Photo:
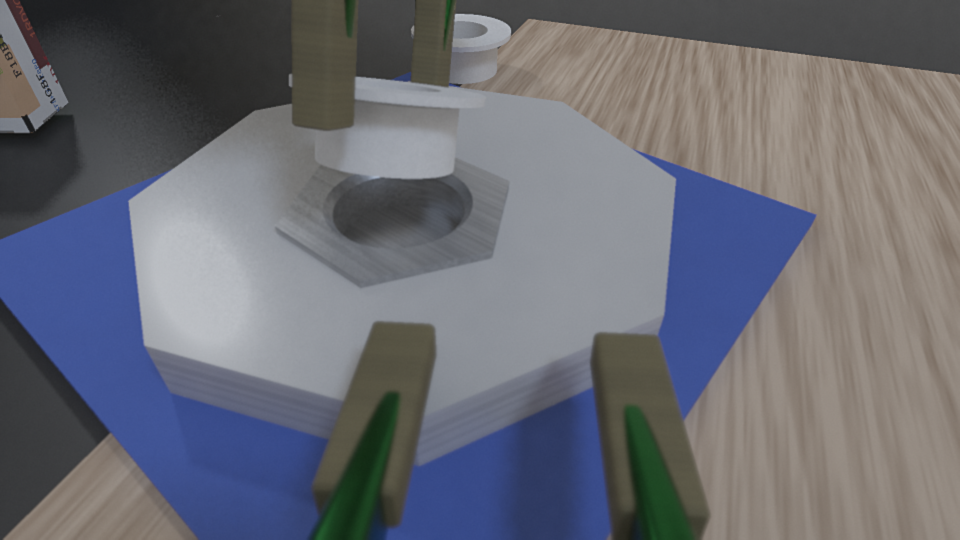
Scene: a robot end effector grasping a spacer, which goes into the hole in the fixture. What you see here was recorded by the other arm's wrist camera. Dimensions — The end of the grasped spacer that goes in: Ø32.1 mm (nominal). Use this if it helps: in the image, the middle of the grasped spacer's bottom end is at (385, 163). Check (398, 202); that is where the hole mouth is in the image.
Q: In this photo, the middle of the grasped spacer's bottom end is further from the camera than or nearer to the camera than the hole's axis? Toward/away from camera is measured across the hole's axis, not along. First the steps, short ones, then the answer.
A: Leading end at (385, 163), hole at (398, 202)
Gap along the axis ≈ 10.5 mm
Pushed straight in, it lands at (389, 200)
Its miss has a component of 2.4 px further from the camera
Scale that way ≈ 2.25 px/mm
Offset = 2.4 / 2.25 = 1.1 mm
=> further

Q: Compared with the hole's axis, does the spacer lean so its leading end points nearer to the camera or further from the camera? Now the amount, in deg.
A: nearer, 19°

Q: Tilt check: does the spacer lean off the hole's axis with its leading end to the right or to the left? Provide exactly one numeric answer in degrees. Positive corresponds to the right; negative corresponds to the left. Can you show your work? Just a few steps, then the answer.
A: Leading end at (385, 163)
10 mm back along its center line: (388, 119)
If it were straight, that would be at (381, 123)
The difference has a component of 7.0 px to the right
At about 4.45 px/mm, that's 7.0 / 4.45 = 1.6 mm
Its rear end leans asin(1.6 / 10) = 9° that way, so its leading end points to the left
=> -9

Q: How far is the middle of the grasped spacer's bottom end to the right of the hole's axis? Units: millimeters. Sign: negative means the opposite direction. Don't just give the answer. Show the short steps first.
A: Leading end at (385, 163), hole at (398, 202)
Gap along the axis ≈ 10.5 mm
Pushed straight in, it lands at (389, 200)
Its miss has a component of 8.7 px to the left
Scale that way ≈ 4.08 px/mm
Offset = 8.7 / 4.08 = 2.1 mm
=> -2.1
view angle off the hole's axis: 56°
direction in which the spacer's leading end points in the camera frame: [-0.11, 0.93, 0.35]
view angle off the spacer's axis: 79°
